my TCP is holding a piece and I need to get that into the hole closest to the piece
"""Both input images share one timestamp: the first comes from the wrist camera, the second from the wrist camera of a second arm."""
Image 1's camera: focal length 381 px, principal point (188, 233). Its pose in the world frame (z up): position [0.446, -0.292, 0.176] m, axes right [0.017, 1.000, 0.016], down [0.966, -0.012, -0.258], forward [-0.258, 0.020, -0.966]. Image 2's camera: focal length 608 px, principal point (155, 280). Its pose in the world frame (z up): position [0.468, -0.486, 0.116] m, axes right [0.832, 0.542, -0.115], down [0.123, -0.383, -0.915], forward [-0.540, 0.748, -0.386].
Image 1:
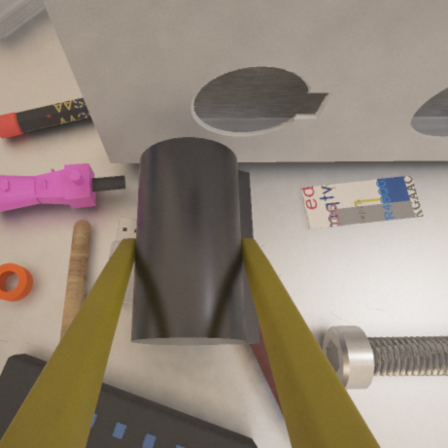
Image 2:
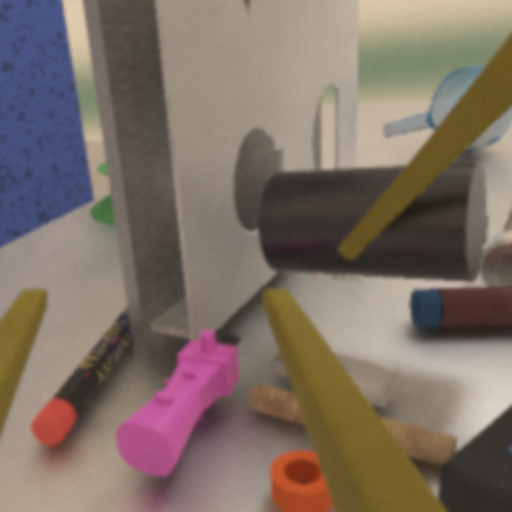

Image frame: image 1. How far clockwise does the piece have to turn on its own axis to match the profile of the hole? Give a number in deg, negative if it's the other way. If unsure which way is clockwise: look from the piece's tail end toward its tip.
-24.5
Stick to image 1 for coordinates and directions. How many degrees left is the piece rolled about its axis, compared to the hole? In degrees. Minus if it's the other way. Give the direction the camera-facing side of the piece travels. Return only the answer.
-24.5
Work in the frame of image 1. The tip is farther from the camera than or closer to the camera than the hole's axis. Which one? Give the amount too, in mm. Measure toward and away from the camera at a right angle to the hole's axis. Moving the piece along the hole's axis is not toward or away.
Farther, 6 mm
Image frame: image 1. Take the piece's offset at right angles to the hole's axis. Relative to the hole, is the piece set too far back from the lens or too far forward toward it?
Too far back from the lens, 6 mm.
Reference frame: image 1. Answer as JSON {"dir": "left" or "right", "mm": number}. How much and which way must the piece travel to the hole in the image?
{"dir": "right", "mm": 23}
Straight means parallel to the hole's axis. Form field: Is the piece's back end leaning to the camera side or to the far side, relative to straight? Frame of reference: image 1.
The back end leans 4.7° to the camera side.
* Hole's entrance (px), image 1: (250, 106)
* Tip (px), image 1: (188, 164)
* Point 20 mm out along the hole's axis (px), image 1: (253, 157)
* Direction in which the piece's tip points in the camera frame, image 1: [0.00, -0.94, 0.33]
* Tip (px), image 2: (280, 222)
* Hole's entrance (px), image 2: (257, 180)
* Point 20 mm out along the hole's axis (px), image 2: (306, 182)
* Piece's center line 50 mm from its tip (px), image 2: (429, 222)
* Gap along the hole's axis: 19 mm
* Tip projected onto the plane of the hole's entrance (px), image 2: (233, 218)
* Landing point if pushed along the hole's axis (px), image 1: (187, 120)
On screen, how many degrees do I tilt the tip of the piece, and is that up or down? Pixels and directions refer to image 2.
4.0°, up
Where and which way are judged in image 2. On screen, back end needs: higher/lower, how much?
Lower, 4.0°
